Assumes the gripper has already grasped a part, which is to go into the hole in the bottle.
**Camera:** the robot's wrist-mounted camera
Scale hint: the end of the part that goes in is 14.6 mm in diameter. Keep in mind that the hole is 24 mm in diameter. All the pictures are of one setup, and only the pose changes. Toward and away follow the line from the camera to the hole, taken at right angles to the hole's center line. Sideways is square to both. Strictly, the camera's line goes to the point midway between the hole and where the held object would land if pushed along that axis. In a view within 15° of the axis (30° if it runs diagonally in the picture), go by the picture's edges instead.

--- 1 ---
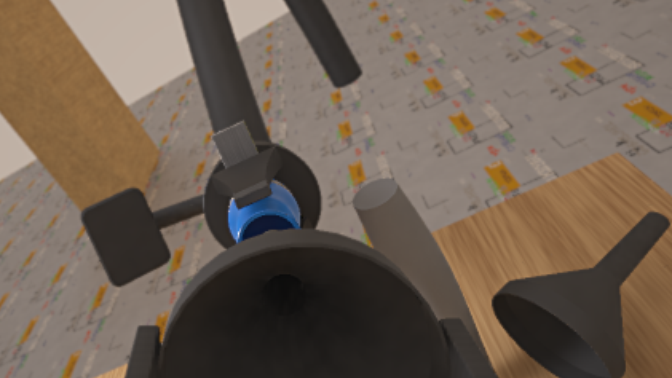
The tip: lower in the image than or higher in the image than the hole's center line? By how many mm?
4.0 mm higher
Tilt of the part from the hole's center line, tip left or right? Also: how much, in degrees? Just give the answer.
0 degrees
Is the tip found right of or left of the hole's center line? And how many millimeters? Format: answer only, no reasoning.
0.0 mm

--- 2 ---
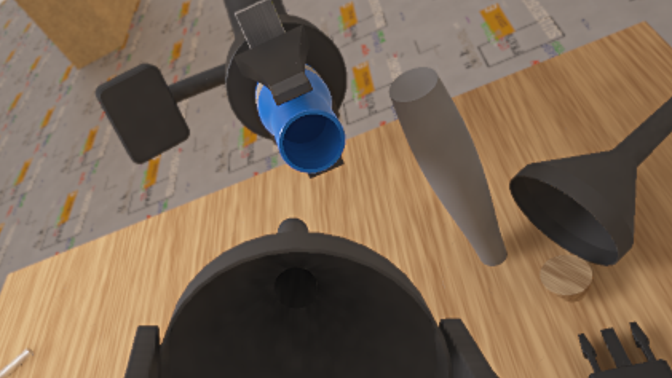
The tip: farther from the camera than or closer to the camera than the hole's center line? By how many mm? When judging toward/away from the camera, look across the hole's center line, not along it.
20.4 mm farther
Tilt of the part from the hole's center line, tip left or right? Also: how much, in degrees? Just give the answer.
3 degrees right
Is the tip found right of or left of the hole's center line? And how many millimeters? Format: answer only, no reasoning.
18.5 mm left

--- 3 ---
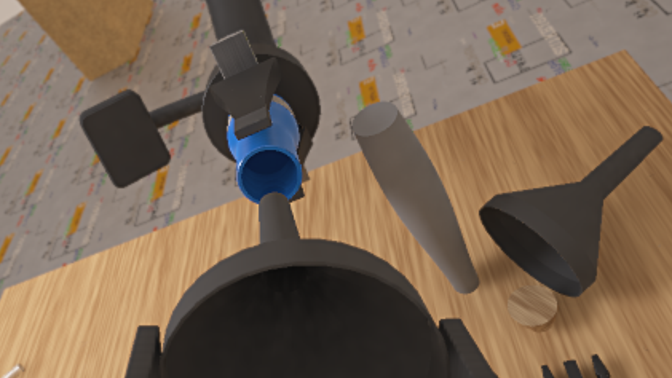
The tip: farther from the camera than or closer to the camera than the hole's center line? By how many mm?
0.0 mm
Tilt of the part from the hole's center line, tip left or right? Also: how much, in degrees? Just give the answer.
0 degrees
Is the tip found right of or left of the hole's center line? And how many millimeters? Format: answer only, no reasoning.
0.0 mm

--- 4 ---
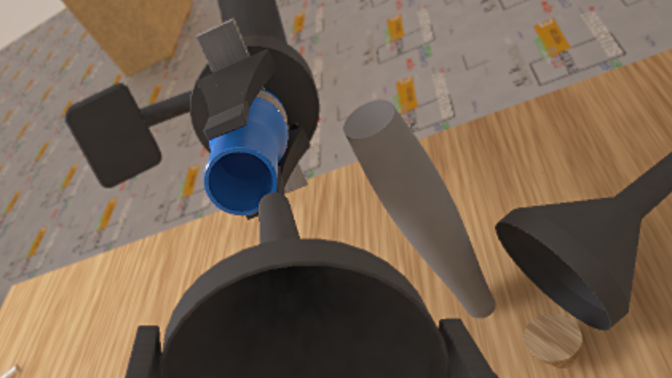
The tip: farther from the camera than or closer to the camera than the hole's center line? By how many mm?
7.6 mm farther
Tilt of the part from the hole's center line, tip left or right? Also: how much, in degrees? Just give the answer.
4 degrees left
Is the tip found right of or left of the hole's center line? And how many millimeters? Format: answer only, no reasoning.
13.4 mm right

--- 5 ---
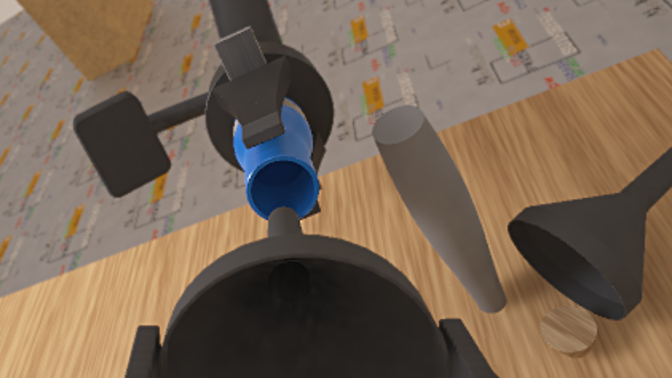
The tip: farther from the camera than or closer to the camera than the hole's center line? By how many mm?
10.6 mm farther
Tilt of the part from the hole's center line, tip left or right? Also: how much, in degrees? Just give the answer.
1 degree right
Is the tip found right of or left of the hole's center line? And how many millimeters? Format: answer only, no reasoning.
1.9 mm left

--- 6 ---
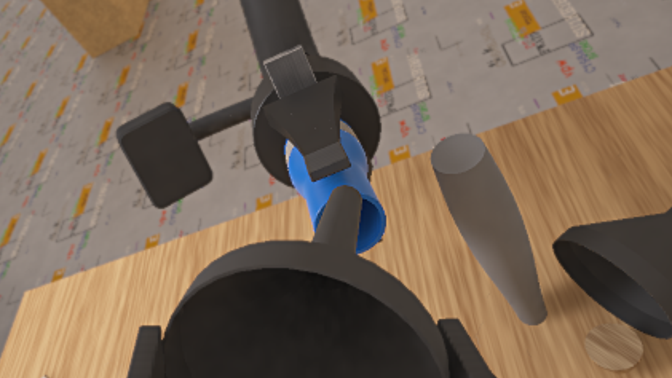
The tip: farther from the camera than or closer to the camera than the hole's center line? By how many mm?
13.7 mm closer
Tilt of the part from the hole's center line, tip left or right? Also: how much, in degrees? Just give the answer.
15 degrees right

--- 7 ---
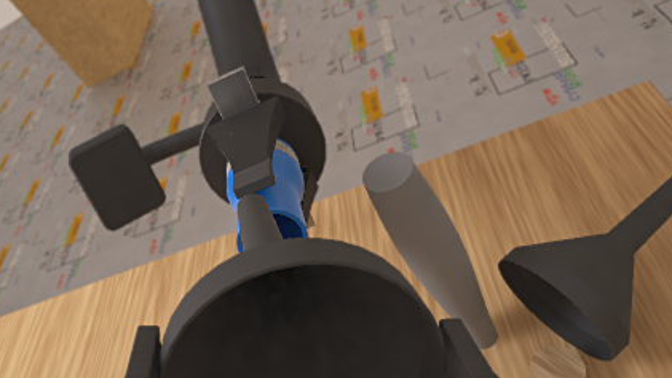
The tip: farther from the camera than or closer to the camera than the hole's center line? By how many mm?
15.1 mm closer
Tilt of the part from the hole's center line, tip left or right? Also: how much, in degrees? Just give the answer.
5 degrees left
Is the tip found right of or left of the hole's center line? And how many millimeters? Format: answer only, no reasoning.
6.2 mm left

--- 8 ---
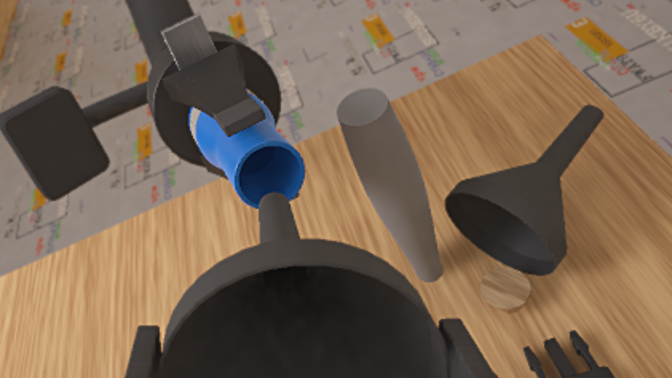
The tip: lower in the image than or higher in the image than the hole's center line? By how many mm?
10.8 mm lower
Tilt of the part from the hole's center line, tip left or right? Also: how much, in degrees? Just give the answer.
13 degrees right
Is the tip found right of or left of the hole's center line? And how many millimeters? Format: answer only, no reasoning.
0.7 mm right
